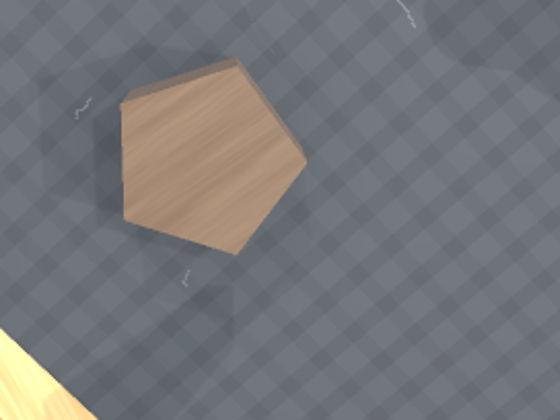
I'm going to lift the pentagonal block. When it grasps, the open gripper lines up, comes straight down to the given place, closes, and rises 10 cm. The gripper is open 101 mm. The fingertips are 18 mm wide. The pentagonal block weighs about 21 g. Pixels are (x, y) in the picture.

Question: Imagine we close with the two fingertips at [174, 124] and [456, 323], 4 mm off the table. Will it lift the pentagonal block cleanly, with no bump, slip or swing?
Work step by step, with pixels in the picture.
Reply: Way in: a finger hits the pentagonal block at [149, 161].
Answer: No
